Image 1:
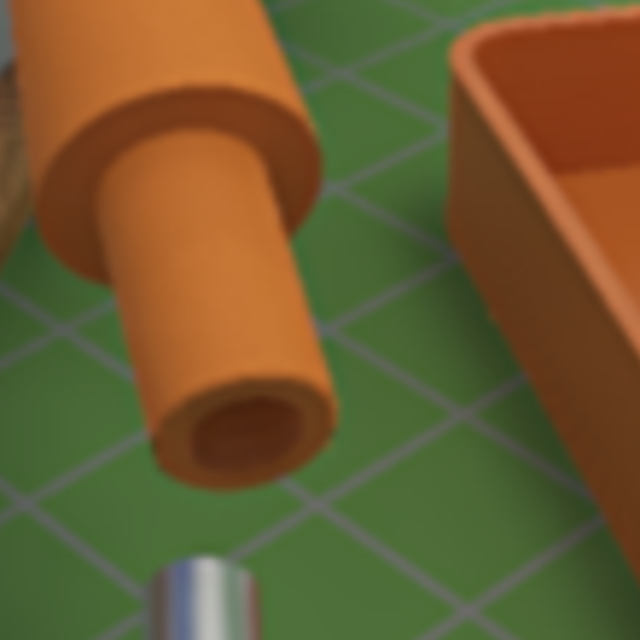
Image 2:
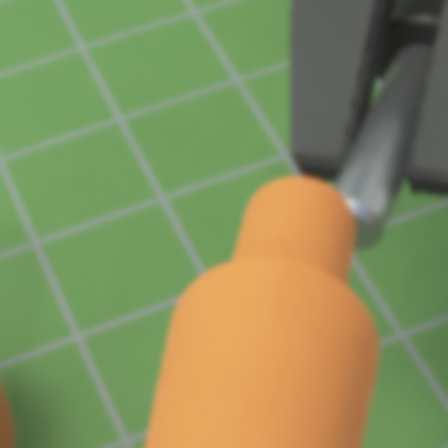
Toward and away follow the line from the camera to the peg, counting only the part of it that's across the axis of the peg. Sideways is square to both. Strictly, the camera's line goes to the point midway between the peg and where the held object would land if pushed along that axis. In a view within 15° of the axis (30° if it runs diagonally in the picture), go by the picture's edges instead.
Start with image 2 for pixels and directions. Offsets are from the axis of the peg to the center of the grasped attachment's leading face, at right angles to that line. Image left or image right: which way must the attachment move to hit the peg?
Image right
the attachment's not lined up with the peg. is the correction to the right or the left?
to the right
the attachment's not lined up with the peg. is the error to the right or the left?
to the left
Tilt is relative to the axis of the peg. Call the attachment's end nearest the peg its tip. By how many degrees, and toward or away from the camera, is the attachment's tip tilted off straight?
9 degrees, away from the camera.
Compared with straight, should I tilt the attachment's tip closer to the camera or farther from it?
Closer to the camera.
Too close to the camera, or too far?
Too close.
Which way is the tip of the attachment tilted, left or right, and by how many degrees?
Left, 7 degrees
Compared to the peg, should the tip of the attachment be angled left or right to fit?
Right.
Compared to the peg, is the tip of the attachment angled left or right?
Left.
